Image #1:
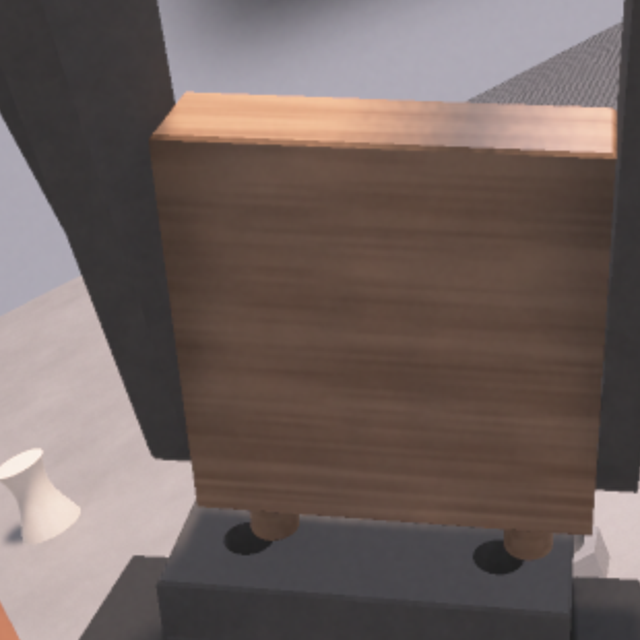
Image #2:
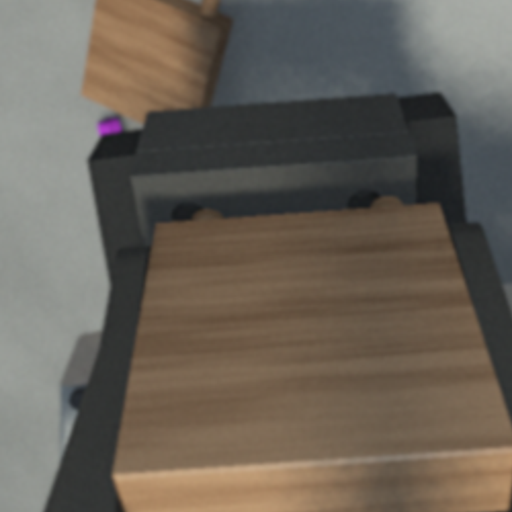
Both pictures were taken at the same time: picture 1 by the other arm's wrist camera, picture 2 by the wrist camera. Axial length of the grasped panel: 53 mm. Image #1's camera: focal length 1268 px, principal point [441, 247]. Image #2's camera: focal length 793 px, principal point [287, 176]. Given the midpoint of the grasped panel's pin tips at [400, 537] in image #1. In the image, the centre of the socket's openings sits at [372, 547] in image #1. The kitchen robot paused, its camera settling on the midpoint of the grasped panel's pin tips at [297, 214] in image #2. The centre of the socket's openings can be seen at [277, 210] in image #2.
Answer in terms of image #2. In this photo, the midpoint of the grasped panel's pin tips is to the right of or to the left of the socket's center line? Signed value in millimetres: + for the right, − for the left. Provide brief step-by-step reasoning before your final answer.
Leading end at [297, 214], socket at [277, 210]
Gap along the axis ≈ 1.7 mm
Pushed straight in, it lands at [296, 208]
Its miss has a component of 19.9 px to the right
Scale that way ≈ 5.93 px/mm
Offset = 19.9 / 5.93 = 3.4 mm
=> 3.4
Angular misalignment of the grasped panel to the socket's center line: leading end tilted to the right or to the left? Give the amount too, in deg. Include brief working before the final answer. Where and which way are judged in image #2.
Leading end at [297, 214]
50 mm back along its center line: [316, 475]
If it were straight, that would be at [315, 466]
The difference has a component of 0.7 px to the right
At about 8.79 px/mm, that's 0.7 / 8.79 = 0.1 mm
Its tail end leans asin(0.1 / 50) = 0° that way
=> 0 degrees
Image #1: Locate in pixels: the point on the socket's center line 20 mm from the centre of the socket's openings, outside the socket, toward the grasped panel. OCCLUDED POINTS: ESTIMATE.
[366, 405]
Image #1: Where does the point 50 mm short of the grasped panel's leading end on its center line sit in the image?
[387, 145]
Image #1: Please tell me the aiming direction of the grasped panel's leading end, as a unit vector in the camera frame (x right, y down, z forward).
[0.01, 0.87, 0.49]
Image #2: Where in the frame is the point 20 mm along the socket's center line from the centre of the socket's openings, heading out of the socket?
[279, 287]
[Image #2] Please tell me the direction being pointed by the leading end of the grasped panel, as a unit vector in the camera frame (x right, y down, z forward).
[-0.03, -0.56, 0.83]
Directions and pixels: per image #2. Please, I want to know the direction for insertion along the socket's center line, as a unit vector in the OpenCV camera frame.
[-0.03, -0.53, 0.85]
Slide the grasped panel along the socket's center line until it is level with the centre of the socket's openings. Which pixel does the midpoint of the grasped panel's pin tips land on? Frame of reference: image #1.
[400, 548]
